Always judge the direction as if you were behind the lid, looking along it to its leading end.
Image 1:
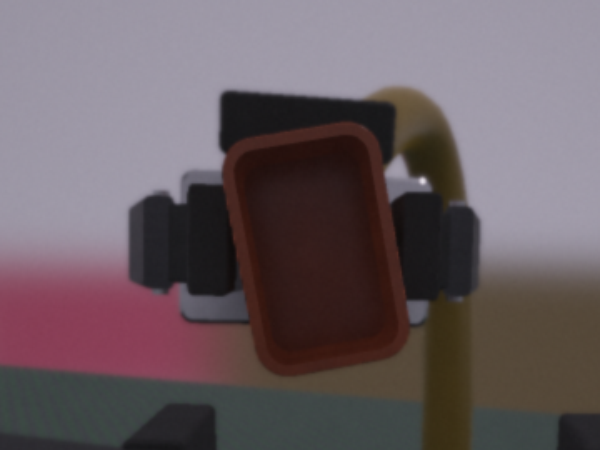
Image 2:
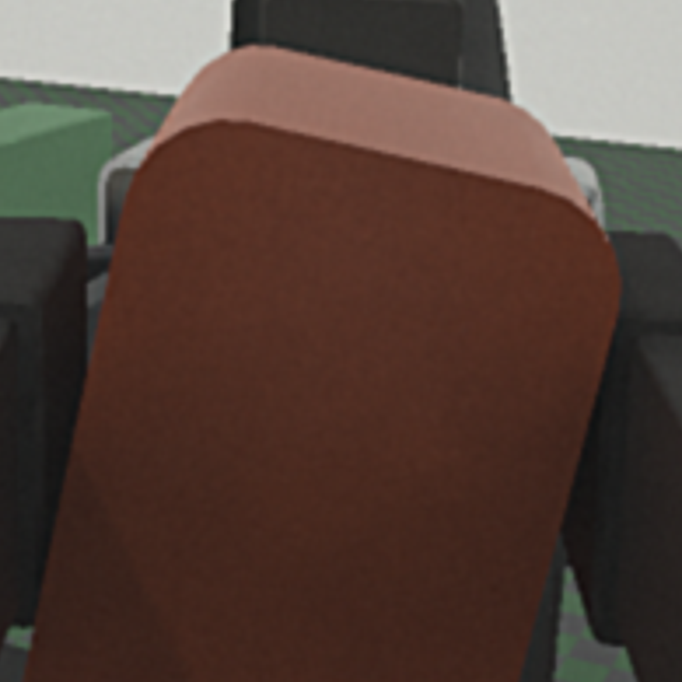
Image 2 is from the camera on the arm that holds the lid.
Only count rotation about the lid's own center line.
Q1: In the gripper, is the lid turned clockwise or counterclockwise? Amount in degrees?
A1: Clockwise, 12 degrees
